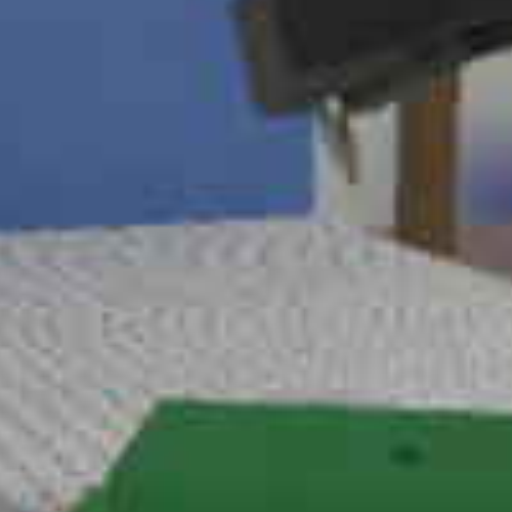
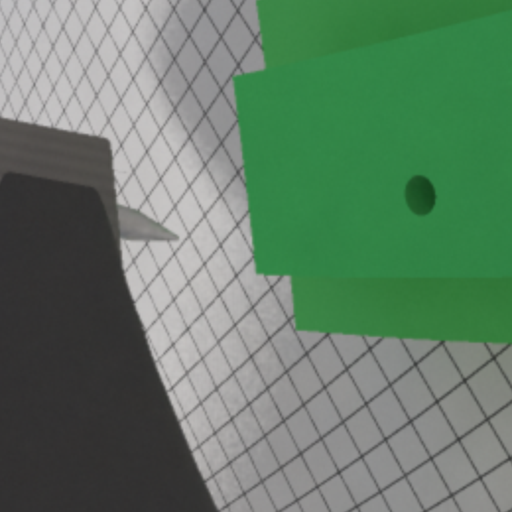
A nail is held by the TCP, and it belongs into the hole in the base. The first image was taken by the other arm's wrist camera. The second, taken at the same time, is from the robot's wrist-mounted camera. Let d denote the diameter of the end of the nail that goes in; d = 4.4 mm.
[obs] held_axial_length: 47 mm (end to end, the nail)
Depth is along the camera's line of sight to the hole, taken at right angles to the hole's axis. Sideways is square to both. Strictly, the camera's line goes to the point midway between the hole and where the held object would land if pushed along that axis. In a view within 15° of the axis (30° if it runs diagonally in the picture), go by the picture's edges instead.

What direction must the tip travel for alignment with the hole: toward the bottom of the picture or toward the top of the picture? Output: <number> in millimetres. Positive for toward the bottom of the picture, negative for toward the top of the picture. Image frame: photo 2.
1.5

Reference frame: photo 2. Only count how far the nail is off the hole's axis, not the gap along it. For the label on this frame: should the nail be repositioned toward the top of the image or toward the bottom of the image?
Bottom

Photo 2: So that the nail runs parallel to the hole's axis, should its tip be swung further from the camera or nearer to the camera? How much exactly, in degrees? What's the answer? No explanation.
further, 21°

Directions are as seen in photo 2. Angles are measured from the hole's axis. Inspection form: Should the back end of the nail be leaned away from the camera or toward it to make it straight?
The back end should be leaned 21° toward the camera.

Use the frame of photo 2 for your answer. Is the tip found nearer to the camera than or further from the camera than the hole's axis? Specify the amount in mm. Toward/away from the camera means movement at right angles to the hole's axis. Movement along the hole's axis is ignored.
further, 7.5 mm
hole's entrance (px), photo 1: [404, 455]
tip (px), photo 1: [358, 190]
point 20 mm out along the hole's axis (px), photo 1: [407, 330]
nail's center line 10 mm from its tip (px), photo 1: [335, 126]
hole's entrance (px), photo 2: [420, 195]
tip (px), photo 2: [178, 238]
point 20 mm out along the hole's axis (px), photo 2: [327, 218]
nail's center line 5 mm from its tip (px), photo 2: [143, 228]
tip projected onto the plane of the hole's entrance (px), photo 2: [384, 194]
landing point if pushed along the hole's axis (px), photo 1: [355, 452]

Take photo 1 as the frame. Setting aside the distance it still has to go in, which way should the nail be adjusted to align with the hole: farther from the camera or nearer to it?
Nearer

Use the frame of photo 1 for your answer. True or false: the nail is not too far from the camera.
False
